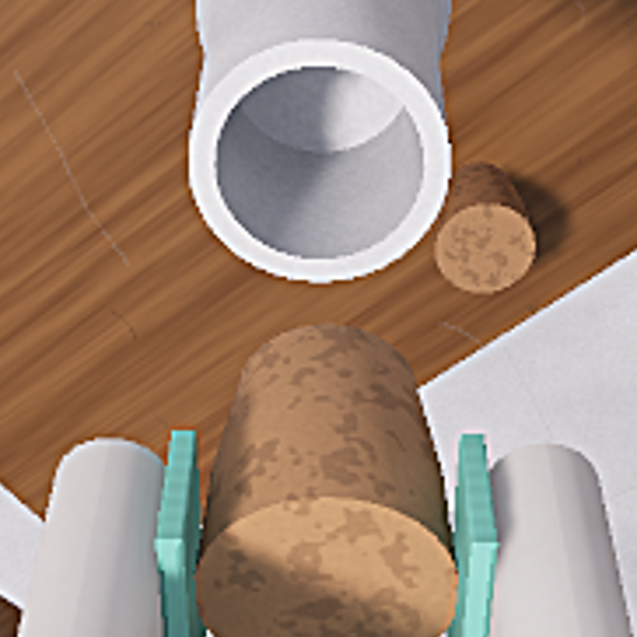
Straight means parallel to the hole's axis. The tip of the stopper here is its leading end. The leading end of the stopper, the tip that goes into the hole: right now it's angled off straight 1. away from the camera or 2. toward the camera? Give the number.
2

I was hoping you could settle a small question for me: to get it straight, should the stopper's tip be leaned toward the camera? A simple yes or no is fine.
No

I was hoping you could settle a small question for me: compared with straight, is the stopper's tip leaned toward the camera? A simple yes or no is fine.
Yes

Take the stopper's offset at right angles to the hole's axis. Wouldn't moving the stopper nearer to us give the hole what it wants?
Yes

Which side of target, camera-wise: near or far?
Far.

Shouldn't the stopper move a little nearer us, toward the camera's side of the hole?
Yes

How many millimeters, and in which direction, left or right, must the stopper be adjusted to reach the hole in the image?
1.2 mm, left
